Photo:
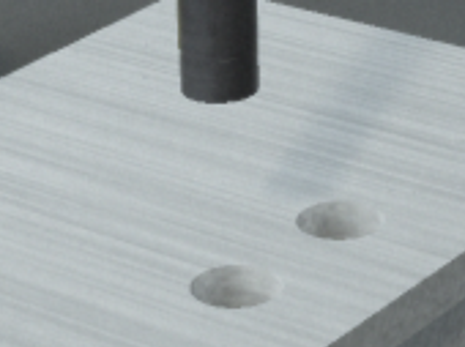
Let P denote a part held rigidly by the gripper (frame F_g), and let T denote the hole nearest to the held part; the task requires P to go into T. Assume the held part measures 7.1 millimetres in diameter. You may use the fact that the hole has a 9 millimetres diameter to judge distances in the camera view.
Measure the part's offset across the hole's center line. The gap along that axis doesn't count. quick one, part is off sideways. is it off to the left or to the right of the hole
to the left
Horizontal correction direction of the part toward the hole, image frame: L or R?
R
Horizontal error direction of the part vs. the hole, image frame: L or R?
L
